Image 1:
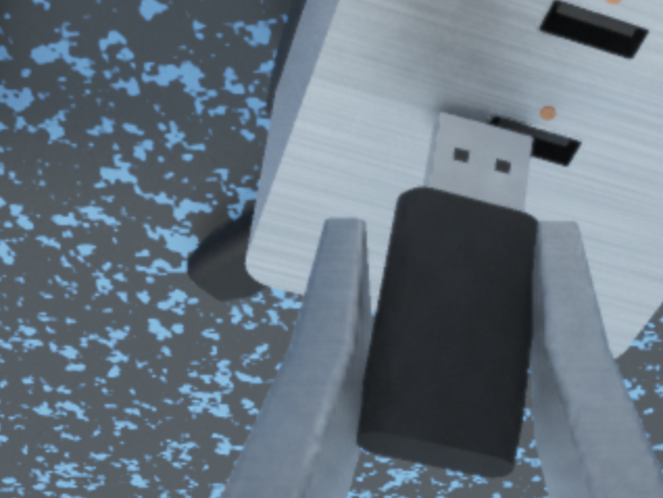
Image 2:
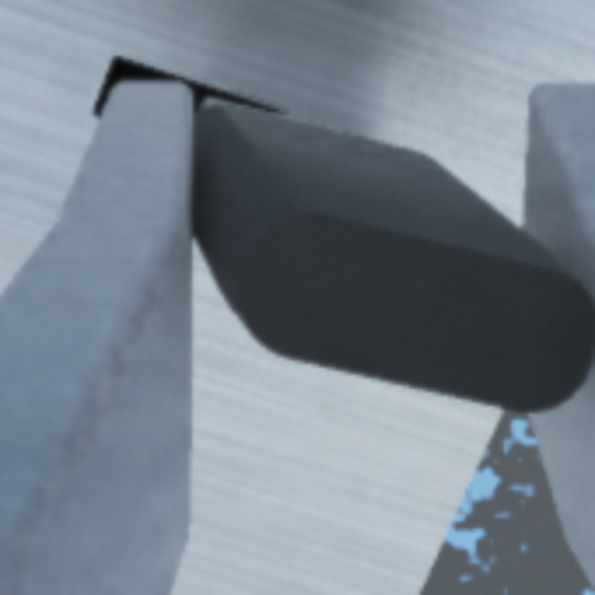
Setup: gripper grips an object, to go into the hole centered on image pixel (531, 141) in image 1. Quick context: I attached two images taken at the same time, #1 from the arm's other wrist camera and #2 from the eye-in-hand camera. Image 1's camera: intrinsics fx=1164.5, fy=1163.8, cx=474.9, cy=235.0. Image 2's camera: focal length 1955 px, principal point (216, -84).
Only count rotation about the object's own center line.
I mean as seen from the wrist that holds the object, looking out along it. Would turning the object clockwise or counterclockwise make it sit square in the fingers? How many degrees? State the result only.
15° counterclockwise
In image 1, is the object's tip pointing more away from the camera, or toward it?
away
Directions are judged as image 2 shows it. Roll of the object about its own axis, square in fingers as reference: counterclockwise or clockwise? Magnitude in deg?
15° clockwise
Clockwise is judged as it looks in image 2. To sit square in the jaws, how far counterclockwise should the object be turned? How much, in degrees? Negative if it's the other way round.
15
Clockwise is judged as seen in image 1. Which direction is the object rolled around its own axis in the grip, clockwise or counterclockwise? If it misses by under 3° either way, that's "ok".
clockwise
